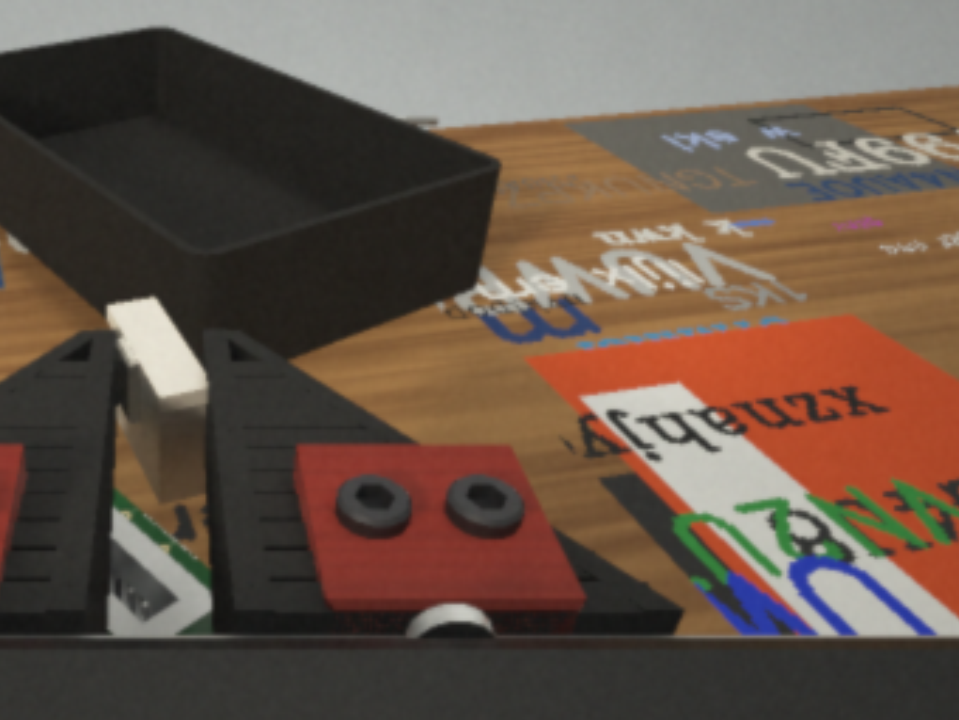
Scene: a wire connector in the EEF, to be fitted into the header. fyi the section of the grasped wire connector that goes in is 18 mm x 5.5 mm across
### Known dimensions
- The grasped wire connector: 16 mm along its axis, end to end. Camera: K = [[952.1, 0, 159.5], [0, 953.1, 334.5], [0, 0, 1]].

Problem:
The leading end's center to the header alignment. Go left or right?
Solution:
Left

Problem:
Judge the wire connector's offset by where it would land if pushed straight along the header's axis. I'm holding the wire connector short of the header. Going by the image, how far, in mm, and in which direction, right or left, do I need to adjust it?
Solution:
5 mm, left

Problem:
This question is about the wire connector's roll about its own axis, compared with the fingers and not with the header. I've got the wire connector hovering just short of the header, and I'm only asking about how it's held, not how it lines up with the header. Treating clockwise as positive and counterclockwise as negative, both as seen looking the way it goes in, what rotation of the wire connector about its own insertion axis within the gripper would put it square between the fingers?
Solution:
19°

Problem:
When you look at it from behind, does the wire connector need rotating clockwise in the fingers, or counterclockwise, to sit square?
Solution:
clockwise

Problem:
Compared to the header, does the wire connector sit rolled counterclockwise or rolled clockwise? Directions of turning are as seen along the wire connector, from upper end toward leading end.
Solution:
Clockwise

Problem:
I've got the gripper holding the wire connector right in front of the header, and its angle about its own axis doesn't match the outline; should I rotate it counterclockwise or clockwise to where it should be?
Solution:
Rotate it 21° counterclockwise.

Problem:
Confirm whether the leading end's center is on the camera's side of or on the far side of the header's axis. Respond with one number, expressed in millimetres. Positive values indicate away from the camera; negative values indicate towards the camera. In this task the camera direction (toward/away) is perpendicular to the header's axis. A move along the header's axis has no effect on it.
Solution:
-1
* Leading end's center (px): (157, 453)
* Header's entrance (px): (116, 569)
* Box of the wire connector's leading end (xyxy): [114, 406, 205, 507]
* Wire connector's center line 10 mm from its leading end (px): (157, 385)
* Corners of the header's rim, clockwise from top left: (57, 540), (94, 520), (180, 599), (142, 623)
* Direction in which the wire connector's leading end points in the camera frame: [0.00, 0.85, 0.53]
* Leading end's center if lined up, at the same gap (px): (112, 448)
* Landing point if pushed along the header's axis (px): (157, 574)
